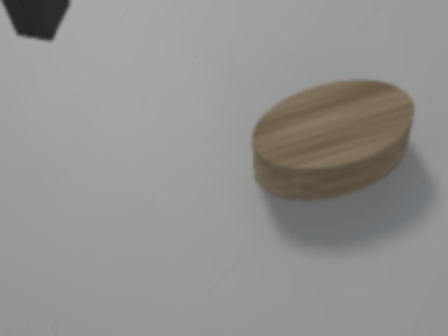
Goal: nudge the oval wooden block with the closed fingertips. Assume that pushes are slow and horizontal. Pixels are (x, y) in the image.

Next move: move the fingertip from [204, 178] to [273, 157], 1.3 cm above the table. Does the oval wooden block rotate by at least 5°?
No.
